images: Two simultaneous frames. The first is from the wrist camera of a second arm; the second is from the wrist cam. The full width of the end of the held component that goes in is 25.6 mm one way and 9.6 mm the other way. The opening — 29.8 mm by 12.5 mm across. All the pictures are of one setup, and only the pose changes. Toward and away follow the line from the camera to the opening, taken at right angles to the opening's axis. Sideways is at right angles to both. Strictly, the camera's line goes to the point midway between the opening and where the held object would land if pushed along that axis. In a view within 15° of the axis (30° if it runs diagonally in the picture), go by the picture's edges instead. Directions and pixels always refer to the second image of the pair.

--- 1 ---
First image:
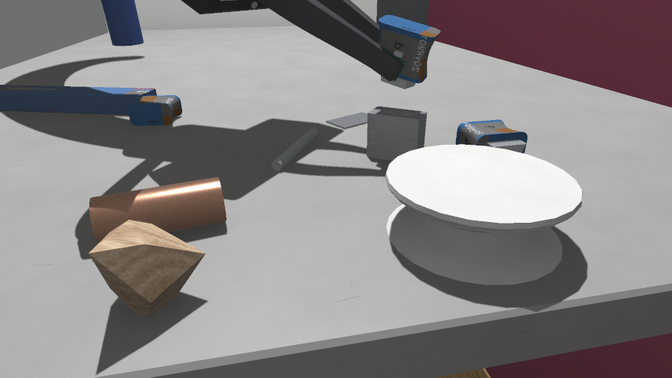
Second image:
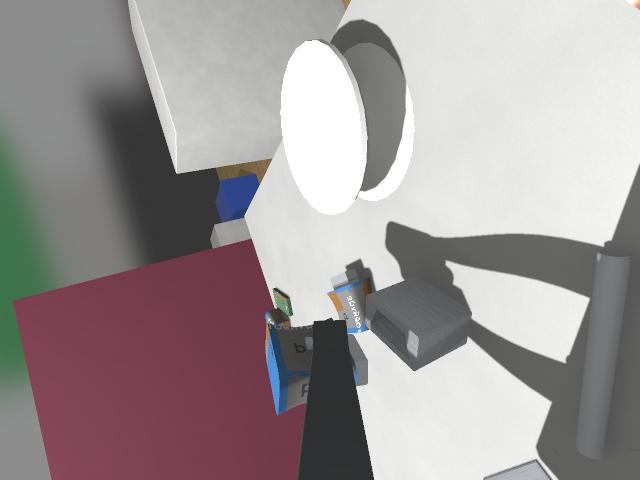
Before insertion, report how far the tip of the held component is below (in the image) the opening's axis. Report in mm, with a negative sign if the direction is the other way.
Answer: +4.0

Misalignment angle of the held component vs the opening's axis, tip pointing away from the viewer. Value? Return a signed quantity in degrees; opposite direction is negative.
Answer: -3.0

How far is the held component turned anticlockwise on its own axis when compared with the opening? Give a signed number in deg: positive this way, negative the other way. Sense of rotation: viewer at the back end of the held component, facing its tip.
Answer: +1.2

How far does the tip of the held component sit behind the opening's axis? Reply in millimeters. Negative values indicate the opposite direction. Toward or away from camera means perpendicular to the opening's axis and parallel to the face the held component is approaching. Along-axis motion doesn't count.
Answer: -0.6
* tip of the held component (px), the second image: (358, 354)
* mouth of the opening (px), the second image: (389, 330)
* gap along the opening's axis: 19.9 mm

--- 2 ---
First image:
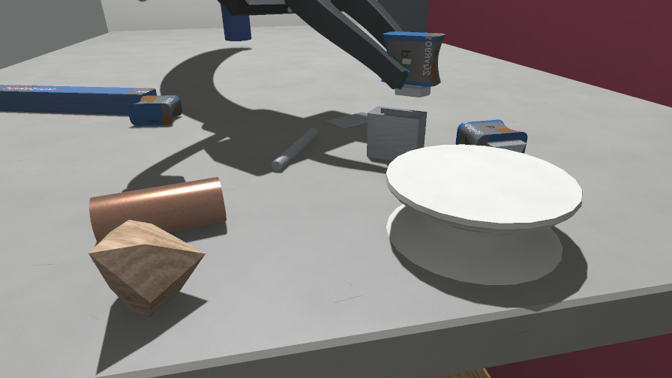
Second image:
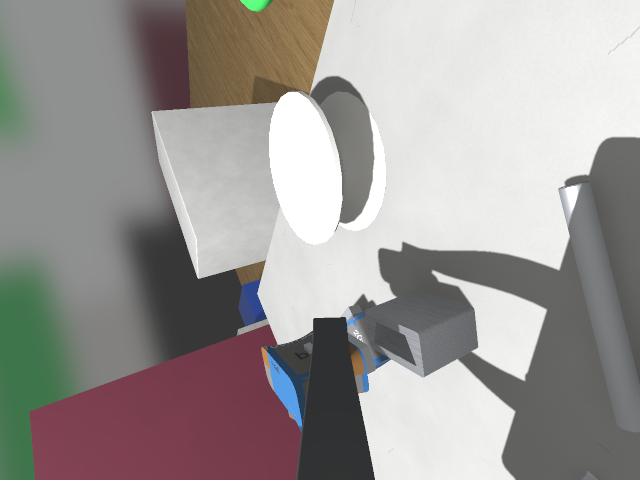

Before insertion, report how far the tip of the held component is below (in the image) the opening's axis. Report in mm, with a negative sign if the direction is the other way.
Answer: -3.1

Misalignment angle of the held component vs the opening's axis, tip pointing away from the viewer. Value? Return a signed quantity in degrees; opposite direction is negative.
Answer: 0.0

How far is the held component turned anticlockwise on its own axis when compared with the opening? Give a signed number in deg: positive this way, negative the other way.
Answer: -2.2

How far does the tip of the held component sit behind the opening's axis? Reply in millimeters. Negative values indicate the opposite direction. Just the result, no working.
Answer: +7.2
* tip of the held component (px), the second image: (358, 347)
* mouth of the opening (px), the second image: (391, 340)
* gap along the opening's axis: 13.0 mm
